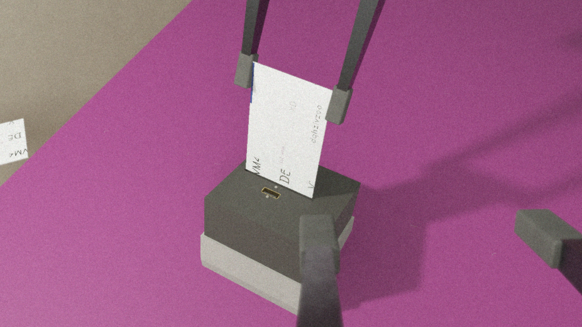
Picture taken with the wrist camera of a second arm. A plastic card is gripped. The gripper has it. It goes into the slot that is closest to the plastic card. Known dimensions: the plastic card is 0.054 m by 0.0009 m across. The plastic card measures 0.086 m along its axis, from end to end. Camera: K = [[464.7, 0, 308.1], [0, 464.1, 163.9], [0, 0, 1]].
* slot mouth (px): [279, 183]
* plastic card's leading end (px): [278, 183]
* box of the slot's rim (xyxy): [244, 167, 314, 200]
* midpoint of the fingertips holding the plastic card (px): [287, 102]
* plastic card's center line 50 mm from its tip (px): [285, 125]
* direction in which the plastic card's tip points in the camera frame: [-0.13, 0.77, 0.62]
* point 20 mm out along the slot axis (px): [282, 161]

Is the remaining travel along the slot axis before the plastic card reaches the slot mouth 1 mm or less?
yes
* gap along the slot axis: 0.2 mm
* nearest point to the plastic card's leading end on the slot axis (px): [279, 183]
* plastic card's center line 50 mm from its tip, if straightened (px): [285, 125]
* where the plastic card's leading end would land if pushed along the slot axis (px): [278, 183]

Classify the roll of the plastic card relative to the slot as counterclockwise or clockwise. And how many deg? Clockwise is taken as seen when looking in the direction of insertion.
0.0°

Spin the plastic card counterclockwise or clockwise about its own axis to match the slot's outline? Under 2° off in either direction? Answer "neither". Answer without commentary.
neither
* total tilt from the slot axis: 0.2°
